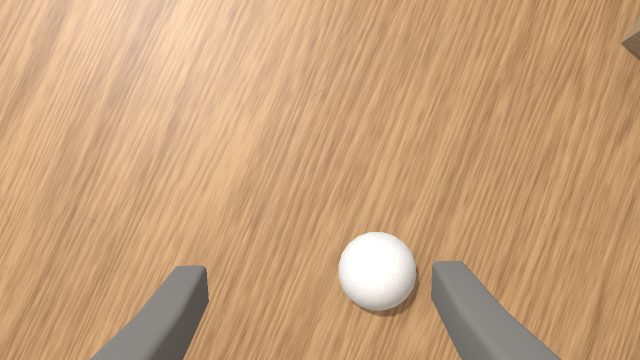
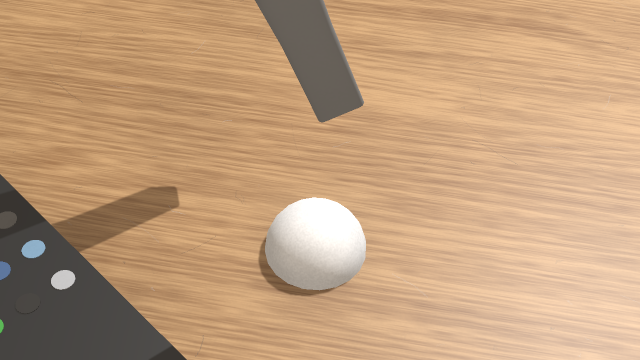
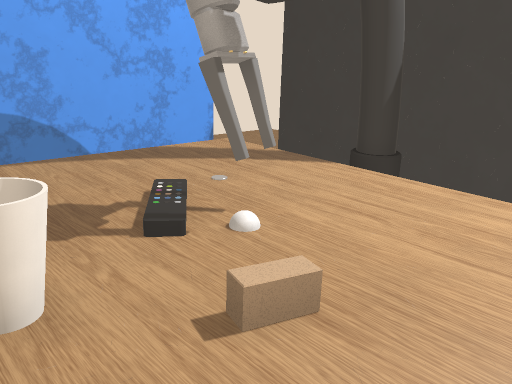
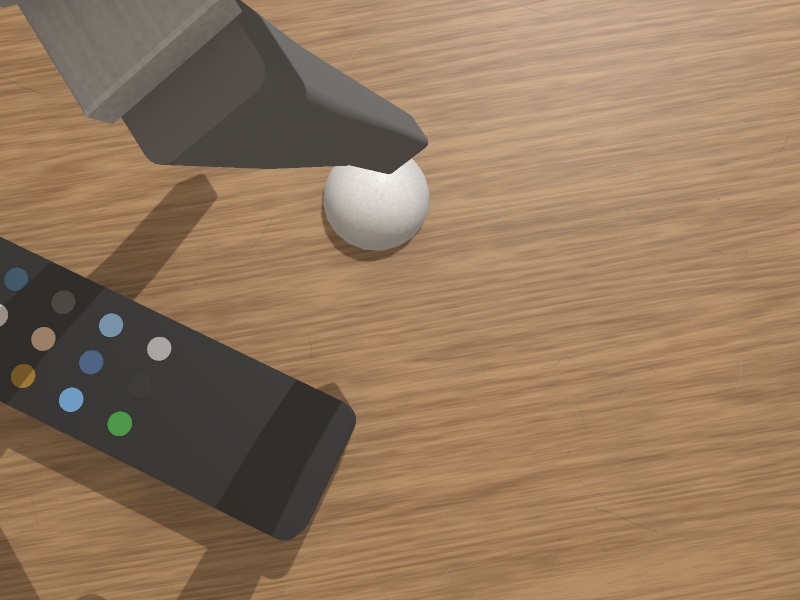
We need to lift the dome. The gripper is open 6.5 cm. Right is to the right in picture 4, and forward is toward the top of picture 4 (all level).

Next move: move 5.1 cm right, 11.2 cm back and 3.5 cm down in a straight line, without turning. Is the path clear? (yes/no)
yes
